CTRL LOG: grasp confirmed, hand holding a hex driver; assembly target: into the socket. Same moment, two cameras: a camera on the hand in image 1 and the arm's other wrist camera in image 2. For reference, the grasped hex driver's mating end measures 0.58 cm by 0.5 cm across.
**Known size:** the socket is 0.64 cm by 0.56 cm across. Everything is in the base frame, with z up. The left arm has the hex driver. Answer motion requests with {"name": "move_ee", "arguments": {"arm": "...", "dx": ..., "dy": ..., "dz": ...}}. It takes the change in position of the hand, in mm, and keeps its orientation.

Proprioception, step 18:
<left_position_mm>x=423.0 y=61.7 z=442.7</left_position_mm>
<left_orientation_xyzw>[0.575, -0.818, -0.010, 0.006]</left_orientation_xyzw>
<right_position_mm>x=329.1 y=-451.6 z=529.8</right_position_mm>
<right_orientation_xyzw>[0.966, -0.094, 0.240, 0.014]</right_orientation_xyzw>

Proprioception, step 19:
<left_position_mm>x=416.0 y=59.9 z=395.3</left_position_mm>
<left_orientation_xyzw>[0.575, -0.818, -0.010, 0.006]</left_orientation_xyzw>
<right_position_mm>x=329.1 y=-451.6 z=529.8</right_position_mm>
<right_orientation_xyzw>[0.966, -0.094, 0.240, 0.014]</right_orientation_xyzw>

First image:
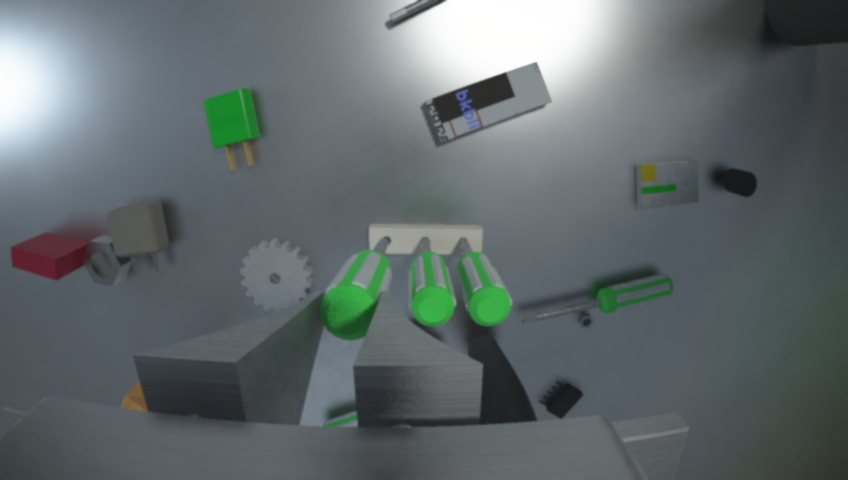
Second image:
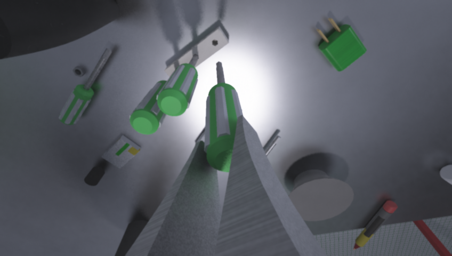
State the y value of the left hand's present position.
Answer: 59.9 mm
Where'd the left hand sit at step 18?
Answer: x=423.0 y=61.7 z=442.7
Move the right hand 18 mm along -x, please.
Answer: {"name": "move_ee", "arguments": {"arm": "right", "dx": -18.0, "dy": 0.0, "dz": 0.0}}
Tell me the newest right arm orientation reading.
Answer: [0.966, -0.094, 0.240, 0.014]
